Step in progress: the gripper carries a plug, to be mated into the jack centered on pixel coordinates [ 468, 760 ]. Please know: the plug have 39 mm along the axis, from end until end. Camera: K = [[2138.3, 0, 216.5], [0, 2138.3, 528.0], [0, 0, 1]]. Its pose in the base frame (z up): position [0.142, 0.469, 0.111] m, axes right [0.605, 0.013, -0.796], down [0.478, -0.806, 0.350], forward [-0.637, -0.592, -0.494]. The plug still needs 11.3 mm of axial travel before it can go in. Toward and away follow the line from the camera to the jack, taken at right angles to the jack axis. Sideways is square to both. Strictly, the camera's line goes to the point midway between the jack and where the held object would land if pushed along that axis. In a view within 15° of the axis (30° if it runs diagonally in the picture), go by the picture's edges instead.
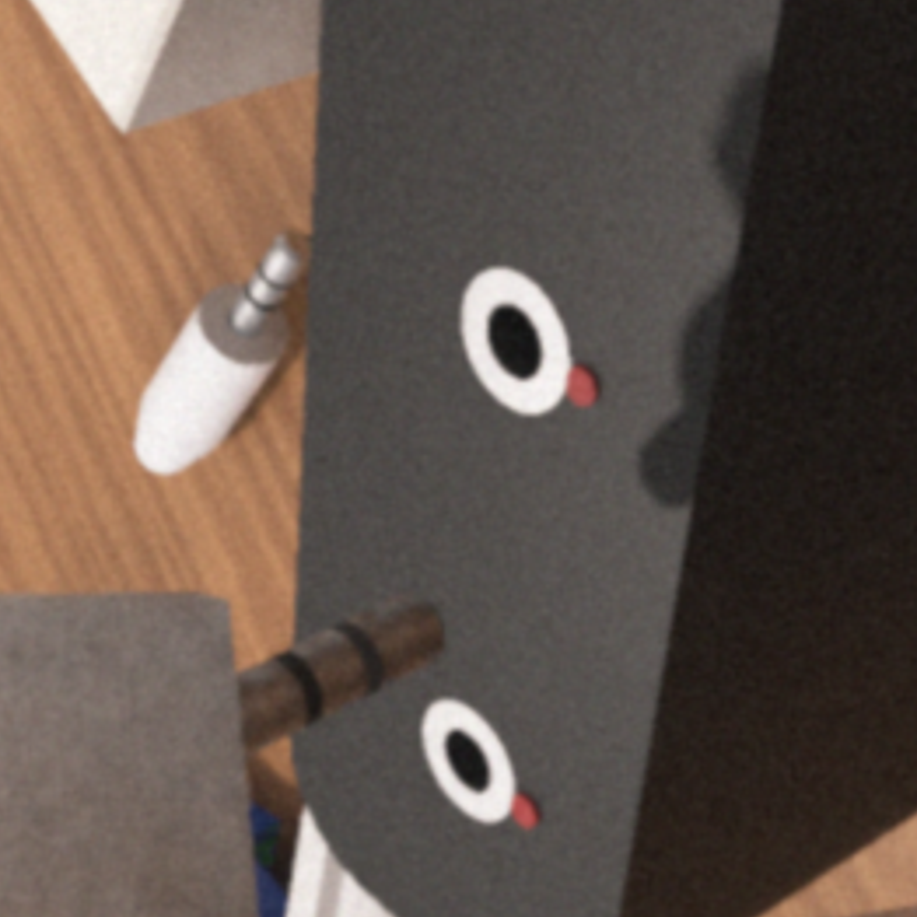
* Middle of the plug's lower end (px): (427, 623)
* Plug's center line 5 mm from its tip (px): (345, 663)
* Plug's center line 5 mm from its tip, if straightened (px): (345, 663)
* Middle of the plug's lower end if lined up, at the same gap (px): (315, 844)
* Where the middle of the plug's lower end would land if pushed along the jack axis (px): (598, 538)
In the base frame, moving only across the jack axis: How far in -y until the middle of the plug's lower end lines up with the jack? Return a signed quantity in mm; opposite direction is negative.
20.0
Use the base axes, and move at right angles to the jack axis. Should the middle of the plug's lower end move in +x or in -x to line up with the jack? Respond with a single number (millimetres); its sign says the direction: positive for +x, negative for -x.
-7.0
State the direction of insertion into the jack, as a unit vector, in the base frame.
[0.00, 0.00, -1.00]
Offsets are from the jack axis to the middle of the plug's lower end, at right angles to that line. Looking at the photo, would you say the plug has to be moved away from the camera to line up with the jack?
Yes
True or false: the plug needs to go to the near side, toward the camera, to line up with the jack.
False
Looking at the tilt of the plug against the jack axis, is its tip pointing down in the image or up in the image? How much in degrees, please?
0°
